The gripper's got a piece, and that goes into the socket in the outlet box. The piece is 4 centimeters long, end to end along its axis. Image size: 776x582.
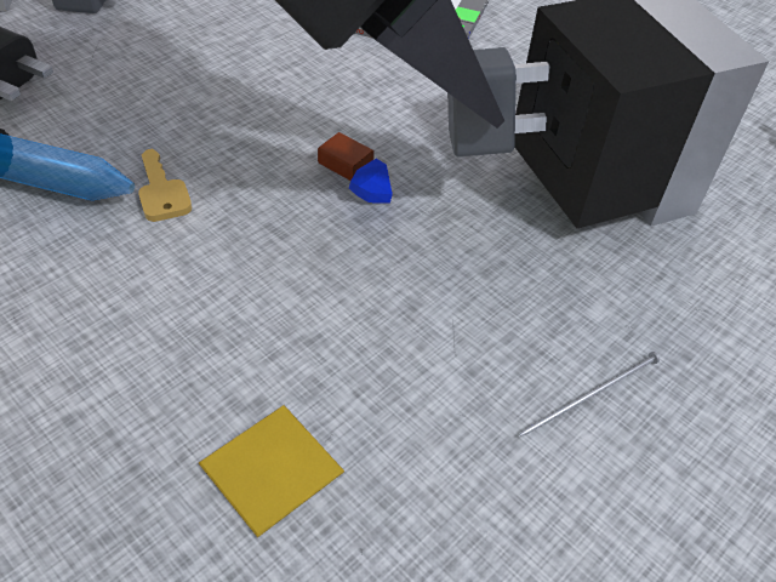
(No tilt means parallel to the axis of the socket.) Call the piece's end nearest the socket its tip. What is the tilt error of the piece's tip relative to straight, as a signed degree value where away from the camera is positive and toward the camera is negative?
-18°
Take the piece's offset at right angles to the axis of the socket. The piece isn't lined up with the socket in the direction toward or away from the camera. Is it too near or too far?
Too near
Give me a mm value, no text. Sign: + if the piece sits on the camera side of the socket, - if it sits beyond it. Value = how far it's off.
3.6
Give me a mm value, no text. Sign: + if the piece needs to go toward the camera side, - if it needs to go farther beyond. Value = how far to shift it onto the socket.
-3.6
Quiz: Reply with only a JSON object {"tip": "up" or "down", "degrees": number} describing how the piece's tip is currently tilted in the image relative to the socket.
{"tip": "down", "degrees": 7}
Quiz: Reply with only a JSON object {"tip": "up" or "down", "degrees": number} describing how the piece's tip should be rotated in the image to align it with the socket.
{"tip": "up", "degrees": 7}
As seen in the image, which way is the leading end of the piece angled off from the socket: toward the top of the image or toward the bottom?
bottom
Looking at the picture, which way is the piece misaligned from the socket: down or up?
Up
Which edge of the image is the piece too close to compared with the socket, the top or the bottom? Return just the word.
top
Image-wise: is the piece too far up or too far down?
Too far up
